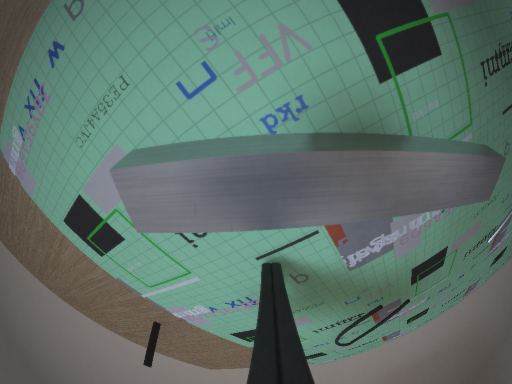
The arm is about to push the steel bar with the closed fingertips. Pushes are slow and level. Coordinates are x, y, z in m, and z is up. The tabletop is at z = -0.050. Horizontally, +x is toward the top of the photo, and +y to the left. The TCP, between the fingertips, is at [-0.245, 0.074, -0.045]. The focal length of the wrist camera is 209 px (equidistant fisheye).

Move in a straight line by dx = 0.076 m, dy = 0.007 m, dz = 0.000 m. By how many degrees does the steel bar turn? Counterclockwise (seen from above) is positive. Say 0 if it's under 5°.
-17

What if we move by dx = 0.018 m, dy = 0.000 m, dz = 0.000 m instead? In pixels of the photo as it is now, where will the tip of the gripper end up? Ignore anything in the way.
[272, 248]

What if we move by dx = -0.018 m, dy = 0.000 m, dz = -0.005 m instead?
[268, 277]
